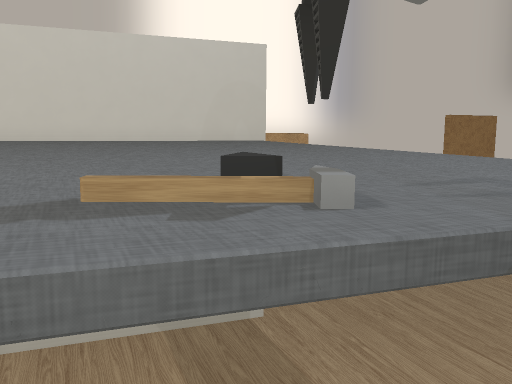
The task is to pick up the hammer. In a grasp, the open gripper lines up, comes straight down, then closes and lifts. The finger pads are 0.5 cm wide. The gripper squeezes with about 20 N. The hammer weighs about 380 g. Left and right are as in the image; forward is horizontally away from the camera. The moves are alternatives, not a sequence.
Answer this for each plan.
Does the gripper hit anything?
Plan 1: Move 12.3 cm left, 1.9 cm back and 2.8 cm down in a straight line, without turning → No
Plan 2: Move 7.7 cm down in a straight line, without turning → Yes
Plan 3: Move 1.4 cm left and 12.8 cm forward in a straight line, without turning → No
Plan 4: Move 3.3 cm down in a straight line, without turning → No
